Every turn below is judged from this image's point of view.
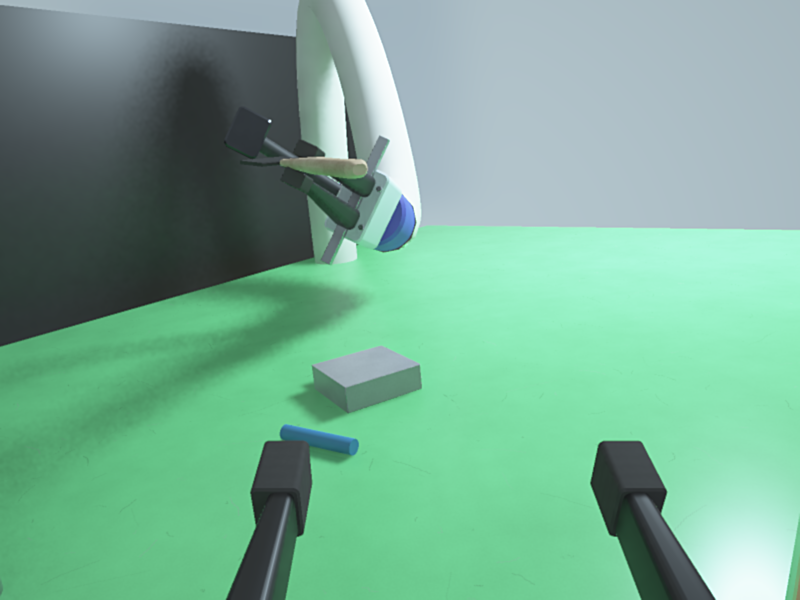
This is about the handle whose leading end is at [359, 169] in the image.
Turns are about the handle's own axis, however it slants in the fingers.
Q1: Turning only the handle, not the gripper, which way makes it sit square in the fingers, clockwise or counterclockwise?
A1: Clockwise
